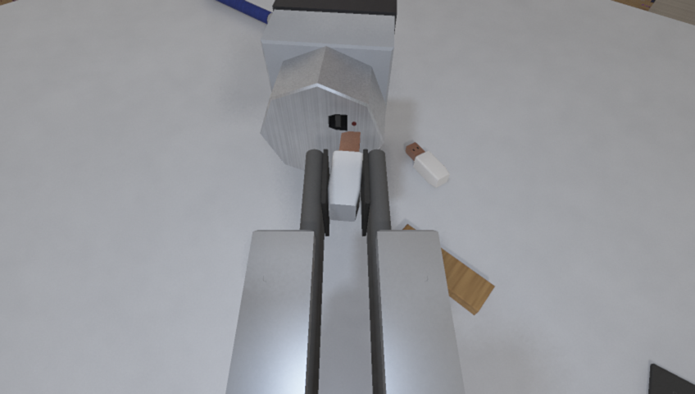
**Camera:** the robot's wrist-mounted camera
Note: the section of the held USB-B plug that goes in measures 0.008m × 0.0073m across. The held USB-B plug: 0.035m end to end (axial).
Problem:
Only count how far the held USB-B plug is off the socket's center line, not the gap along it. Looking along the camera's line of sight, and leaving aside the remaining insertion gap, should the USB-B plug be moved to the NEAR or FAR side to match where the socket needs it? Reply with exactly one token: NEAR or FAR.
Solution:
FAR

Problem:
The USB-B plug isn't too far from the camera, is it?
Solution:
No, it isn't.

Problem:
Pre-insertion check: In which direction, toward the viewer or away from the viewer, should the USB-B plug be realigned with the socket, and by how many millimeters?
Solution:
Away from the viewer, 2.5 mm

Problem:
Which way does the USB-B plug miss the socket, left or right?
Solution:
right

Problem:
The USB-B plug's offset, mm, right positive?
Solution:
6.1 mm
